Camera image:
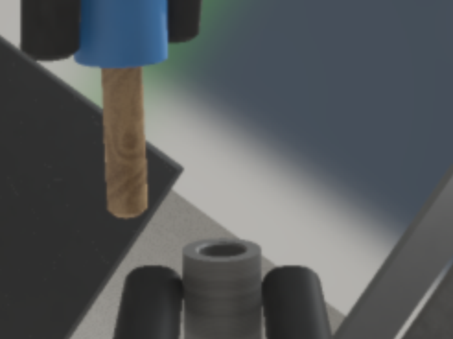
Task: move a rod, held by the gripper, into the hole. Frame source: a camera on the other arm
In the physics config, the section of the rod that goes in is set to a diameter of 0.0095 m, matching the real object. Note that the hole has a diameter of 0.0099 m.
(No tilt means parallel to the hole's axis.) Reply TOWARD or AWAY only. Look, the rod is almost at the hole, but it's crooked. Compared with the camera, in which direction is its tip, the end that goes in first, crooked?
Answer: AWAY
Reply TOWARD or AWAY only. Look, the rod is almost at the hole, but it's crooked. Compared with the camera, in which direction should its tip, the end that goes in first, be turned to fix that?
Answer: TOWARD
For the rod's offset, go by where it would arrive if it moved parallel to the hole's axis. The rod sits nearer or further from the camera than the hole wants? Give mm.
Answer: Further, 24.1 mm.
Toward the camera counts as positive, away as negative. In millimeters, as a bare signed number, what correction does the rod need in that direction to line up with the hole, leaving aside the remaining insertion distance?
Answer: 24.1
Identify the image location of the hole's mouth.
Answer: (221, 249)
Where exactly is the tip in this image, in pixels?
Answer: (127, 212)
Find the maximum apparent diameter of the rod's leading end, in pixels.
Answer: 28 px
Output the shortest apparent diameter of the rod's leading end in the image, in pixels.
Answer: 10 px
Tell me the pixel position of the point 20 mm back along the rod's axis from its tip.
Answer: (124, 131)
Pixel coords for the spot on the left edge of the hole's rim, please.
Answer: (198, 249)
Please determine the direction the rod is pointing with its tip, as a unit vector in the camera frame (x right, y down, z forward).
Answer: [0.01, 0.98, 0.22]
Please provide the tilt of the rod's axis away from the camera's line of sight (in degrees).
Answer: 69 deg
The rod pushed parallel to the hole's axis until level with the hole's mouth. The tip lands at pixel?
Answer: (128, 222)
